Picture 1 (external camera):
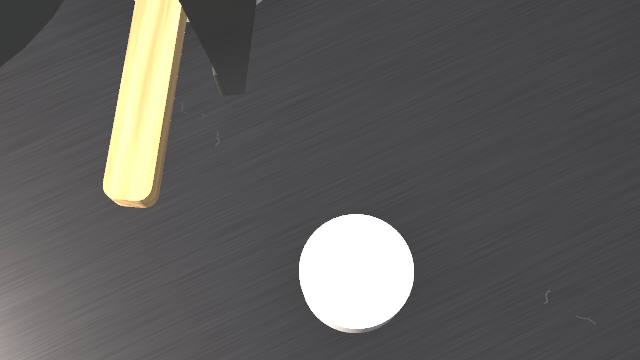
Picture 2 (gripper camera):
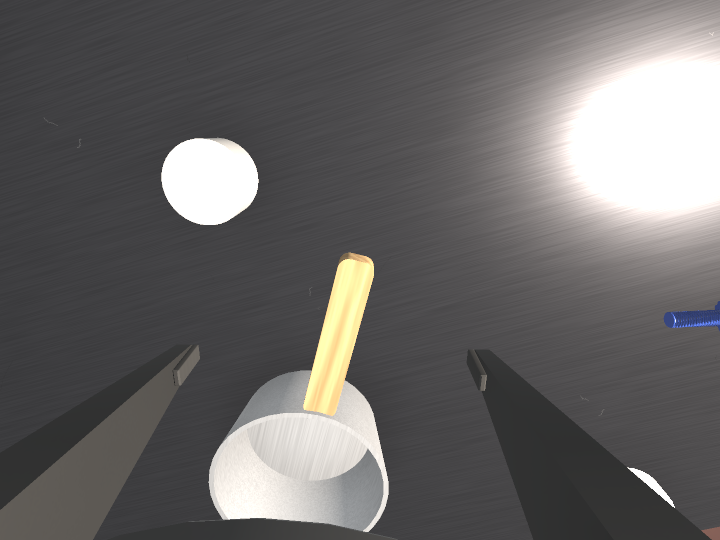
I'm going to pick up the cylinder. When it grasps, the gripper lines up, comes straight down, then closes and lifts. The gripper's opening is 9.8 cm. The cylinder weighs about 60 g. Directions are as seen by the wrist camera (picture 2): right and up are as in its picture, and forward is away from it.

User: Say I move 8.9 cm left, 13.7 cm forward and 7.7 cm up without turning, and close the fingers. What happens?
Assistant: It's held firmly, and lifts cleanly.

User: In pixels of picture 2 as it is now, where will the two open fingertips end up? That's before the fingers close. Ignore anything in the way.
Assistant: (145, 201) and (287, 203)

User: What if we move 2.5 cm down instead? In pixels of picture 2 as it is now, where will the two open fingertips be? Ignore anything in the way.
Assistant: (199, 420) and (466, 425)

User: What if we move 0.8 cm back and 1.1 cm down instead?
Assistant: (191, 387) and (472, 392)
